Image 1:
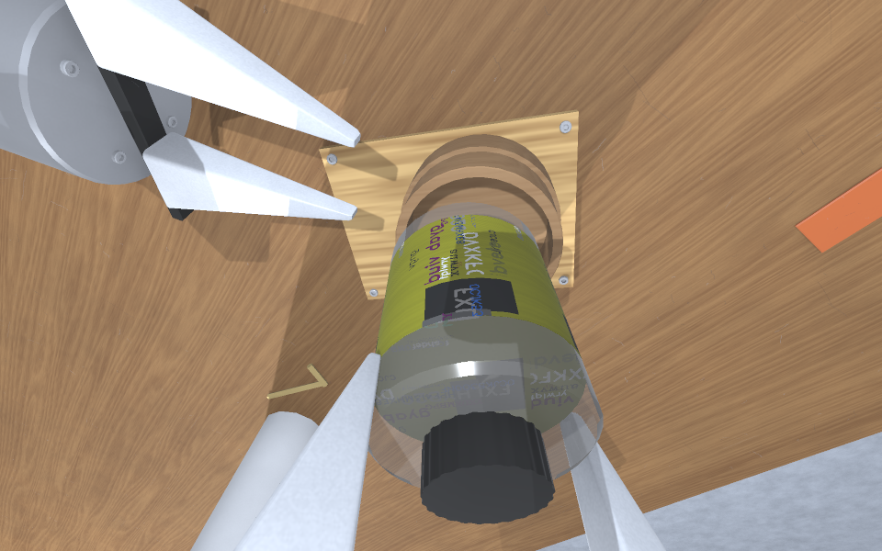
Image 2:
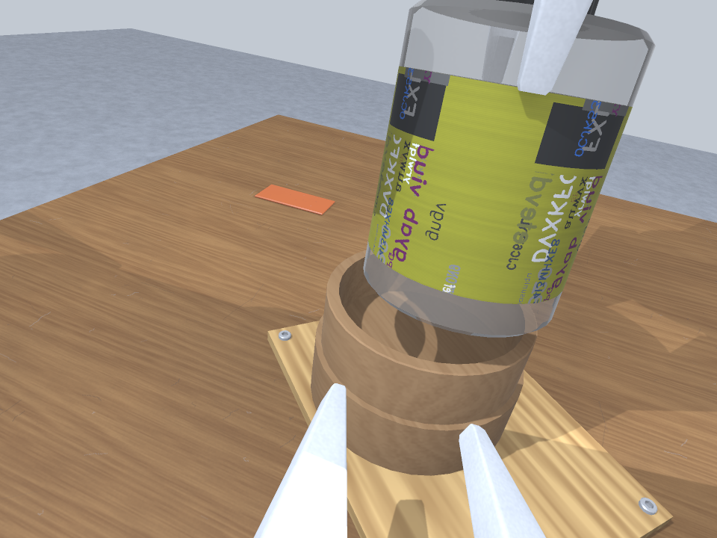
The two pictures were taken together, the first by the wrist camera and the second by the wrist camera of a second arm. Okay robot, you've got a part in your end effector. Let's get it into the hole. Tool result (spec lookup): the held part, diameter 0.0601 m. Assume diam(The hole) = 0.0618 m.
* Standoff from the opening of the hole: 6.6 mm
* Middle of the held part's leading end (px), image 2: (454, 288)
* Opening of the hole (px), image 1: (476, 249)
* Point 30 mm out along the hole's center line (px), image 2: (452, 216)
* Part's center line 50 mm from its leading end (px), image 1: (474, 362)
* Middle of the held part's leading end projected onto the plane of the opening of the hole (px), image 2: (449, 304)
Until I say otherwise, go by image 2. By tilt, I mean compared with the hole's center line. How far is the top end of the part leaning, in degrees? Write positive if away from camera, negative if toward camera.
+8°
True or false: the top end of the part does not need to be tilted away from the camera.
True
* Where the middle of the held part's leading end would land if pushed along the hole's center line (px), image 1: (465, 258)
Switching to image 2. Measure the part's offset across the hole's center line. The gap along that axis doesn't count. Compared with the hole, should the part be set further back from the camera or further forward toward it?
Further back
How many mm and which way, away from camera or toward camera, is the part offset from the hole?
1.0 mm toward the camera.
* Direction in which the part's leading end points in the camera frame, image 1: [-0.01, -0.60, 0.80]
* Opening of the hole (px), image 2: (431, 297)
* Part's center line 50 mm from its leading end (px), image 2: (498, 128)
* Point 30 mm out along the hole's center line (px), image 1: (473, 290)
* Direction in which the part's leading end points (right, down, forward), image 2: [-0.16, 0.90, 0.41]
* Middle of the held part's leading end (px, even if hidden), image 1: (464, 266)
